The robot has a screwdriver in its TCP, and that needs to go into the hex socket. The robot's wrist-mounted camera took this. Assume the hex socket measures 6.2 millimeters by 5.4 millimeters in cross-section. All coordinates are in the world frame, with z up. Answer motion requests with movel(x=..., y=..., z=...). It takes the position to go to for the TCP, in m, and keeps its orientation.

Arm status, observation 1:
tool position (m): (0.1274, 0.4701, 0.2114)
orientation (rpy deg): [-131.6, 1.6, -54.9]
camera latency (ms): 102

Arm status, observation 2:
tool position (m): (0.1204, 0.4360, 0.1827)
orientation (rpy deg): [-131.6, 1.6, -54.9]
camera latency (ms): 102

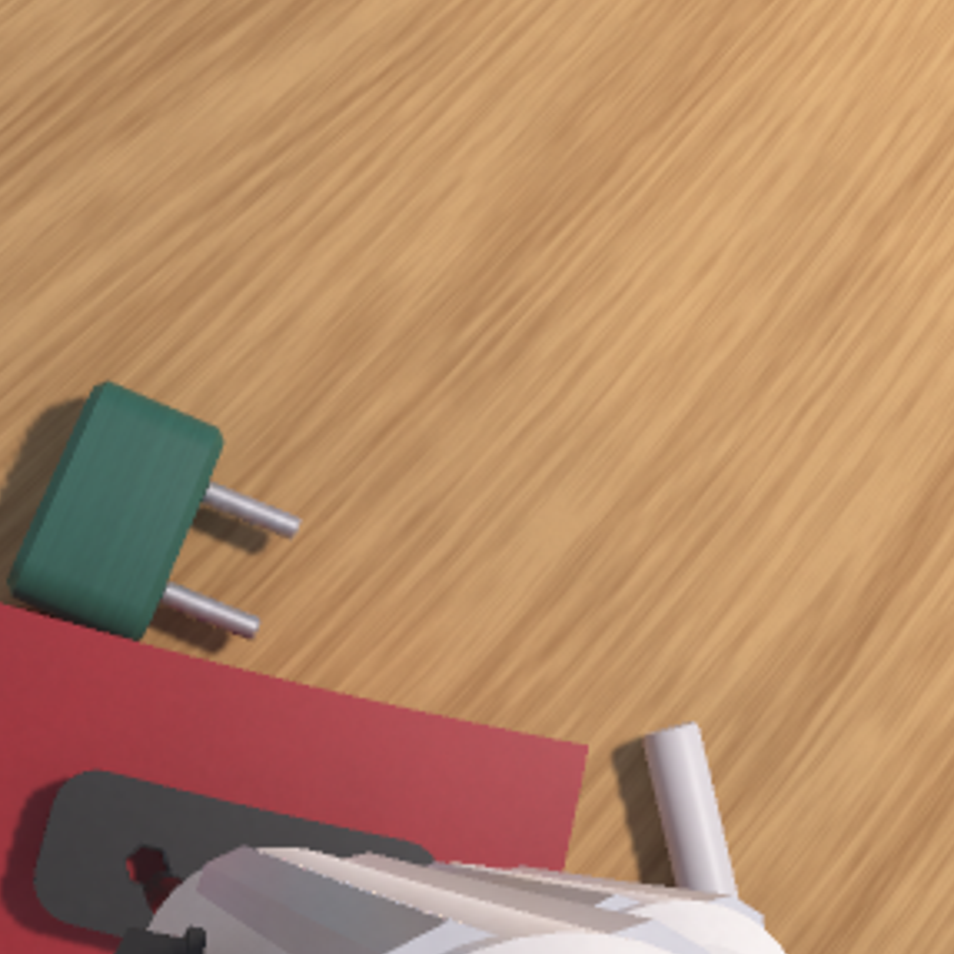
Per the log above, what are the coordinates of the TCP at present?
(0.1204, 0.4360, 0.1827)

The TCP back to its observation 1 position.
movel(x=0.1274, y=0.4701, z=0.2114)
